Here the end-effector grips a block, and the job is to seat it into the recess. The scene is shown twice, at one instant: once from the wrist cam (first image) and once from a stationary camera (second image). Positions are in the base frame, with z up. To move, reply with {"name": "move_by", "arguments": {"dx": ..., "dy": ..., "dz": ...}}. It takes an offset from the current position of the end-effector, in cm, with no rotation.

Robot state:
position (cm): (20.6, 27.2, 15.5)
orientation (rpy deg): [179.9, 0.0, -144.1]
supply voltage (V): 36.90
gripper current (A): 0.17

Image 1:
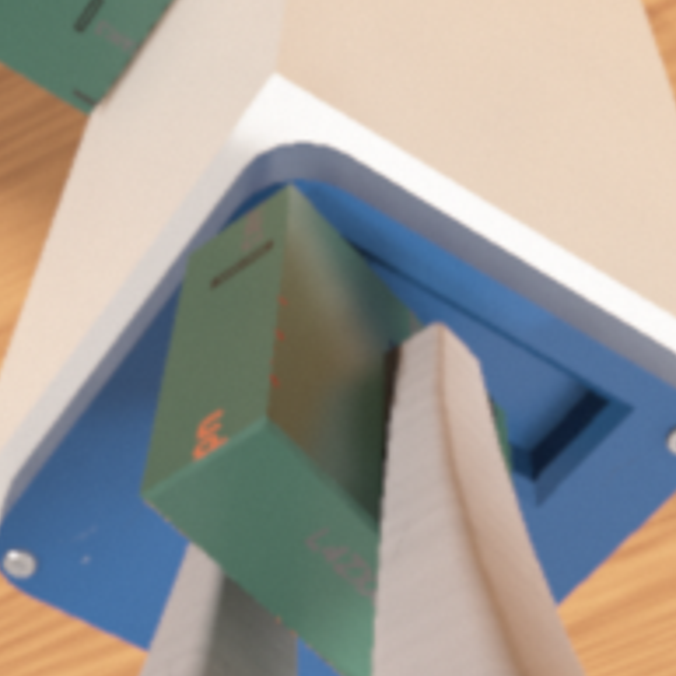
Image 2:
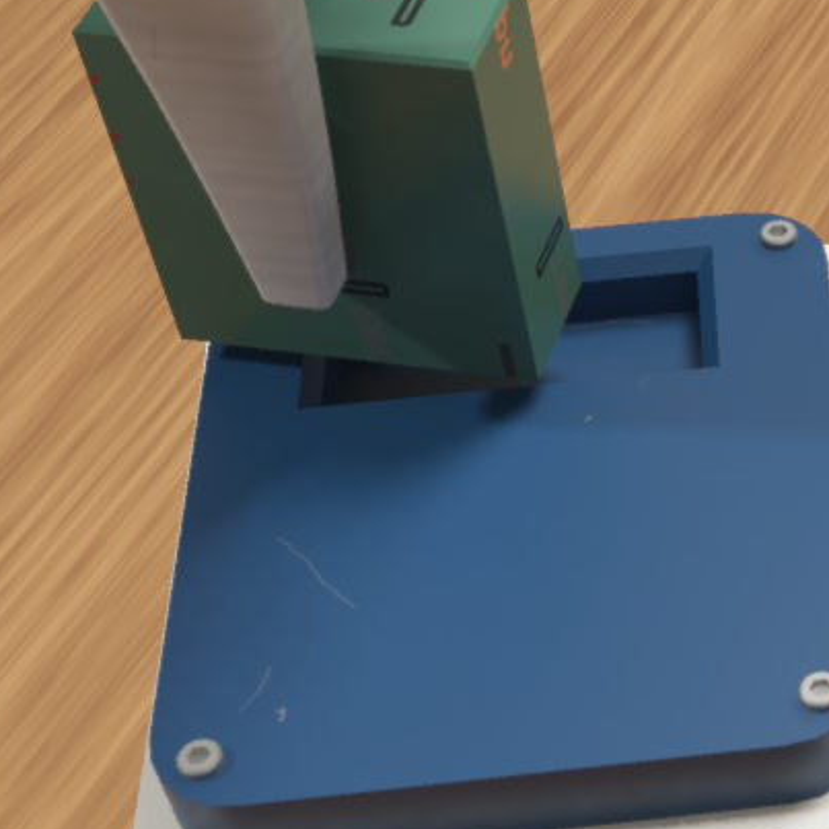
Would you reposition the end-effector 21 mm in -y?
{"name": "move_by", "arguments": {"dx": 0.0, "dy": -2.1, "dz": 0.0}}
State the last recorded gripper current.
0.17 A
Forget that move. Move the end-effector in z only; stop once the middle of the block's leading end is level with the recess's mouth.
{"name": "move_by", "arguments": {"dx": 0.0, "dy": 0.0, "dz": -0.3}}
